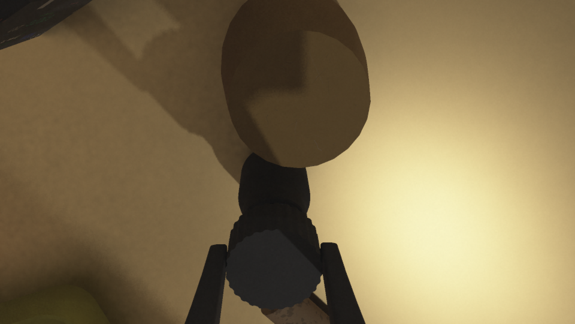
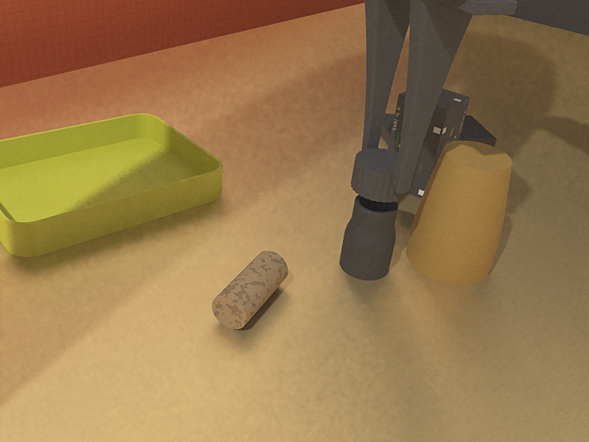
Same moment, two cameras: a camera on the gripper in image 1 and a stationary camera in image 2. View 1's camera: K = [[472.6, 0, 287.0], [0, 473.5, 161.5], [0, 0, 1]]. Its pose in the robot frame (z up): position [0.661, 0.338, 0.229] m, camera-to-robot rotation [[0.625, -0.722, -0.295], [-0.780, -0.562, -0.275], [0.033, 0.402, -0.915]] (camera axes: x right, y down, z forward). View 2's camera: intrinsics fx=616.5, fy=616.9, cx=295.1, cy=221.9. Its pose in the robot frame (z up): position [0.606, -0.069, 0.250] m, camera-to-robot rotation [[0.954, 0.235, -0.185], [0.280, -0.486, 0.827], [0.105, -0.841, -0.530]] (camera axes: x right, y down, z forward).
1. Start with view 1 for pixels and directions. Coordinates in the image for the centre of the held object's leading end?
(273, 241)

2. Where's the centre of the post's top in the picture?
(274, 227)

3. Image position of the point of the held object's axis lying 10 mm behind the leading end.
(274, 256)

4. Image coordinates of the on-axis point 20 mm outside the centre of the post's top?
(275, 255)

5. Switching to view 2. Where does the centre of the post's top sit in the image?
(376, 202)

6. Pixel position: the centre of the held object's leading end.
(378, 188)

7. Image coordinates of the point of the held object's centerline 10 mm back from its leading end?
(381, 173)

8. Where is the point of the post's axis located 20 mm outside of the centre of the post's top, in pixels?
(382, 174)

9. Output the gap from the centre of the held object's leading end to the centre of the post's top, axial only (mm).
10.2

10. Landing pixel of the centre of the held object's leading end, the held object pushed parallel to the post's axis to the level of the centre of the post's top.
(375, 202)

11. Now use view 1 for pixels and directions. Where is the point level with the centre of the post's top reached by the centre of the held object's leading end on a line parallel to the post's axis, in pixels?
(273, 228)

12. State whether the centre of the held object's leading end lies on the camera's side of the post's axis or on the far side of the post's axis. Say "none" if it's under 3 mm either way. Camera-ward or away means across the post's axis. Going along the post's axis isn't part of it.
none
